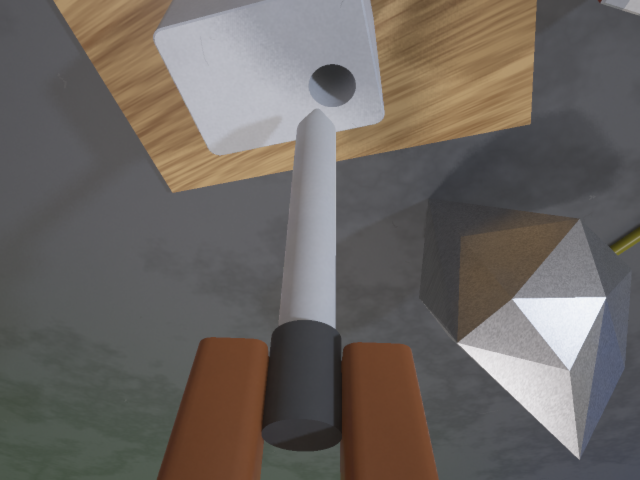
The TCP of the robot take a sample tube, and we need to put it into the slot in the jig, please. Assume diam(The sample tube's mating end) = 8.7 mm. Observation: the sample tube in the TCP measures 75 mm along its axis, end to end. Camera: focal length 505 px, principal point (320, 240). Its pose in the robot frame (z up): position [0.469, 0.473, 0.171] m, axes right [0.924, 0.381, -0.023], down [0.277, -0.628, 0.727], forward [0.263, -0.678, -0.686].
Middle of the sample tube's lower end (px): (317, 112)
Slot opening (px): (332, 86)
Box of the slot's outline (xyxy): [308, 64, 355, 107]
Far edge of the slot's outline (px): (331, 107)
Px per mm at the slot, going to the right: 4.1
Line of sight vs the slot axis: 29.7°
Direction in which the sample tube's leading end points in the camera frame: [0.02, -0.73, 0.69]
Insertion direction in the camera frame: [0.02, -0.73, 0.69]
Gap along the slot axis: 9.5 mm
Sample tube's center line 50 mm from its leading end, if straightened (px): (309, 281)
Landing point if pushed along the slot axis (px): (318, 91)
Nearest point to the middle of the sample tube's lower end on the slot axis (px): (332, 107)
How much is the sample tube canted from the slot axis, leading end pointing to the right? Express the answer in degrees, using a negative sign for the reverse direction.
0.0
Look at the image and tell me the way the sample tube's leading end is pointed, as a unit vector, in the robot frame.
[0.00, 0.00, -1.00]
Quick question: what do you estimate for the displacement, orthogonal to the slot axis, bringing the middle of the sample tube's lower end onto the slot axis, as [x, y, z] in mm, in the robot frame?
[2.7, 2.5, 0.0]
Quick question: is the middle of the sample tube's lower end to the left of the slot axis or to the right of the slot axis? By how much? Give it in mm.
Left, 3.4 mm
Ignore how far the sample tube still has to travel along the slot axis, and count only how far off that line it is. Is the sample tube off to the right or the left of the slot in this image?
The left
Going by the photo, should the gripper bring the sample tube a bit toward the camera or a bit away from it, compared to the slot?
A bit toward the camera, 1.4 mm.
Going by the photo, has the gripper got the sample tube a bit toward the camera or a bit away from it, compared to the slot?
A bit away from the camera, 1.4 mm.
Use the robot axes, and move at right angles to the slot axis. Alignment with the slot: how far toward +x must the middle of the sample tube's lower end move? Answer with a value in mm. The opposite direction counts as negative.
2.7
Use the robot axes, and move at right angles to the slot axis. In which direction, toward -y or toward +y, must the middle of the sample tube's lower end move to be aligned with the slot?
+y
